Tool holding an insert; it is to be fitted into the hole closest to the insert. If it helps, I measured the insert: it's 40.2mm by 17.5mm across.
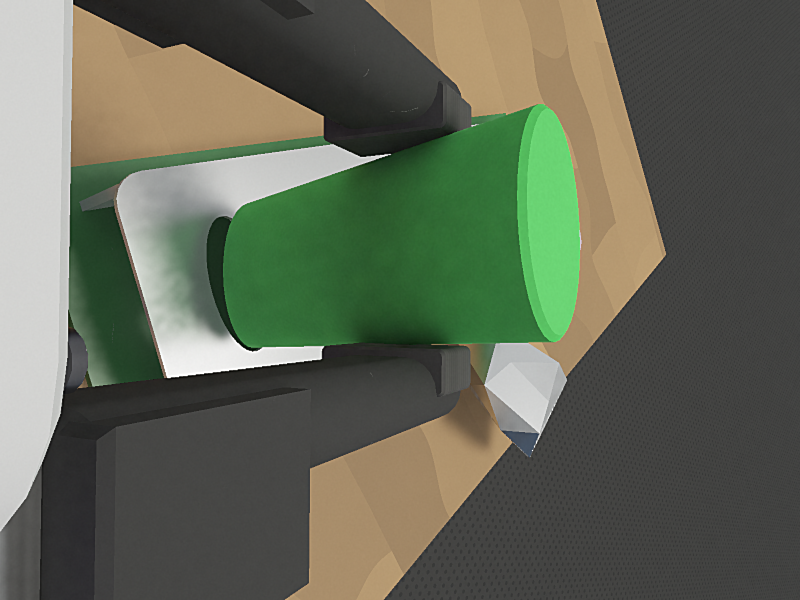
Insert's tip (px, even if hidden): (250, 275)
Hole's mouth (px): (239, 284)
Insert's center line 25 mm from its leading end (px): (301, 266)
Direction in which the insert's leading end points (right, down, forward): [-0.68, 0.06, 0.73]
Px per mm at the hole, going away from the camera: 3.1
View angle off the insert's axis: 30.6 degrees
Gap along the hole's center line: 9.8 mm
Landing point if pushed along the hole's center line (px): (232, 277)

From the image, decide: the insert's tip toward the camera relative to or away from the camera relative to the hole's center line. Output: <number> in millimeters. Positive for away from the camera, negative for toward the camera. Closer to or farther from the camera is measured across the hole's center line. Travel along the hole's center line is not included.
-2.0

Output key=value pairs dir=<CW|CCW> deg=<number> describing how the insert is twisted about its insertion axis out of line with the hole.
dir=CW deg=16.6

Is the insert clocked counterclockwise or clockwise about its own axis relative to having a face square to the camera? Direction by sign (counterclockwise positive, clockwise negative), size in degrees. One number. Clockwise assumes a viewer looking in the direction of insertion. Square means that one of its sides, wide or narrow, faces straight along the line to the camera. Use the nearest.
-11.5
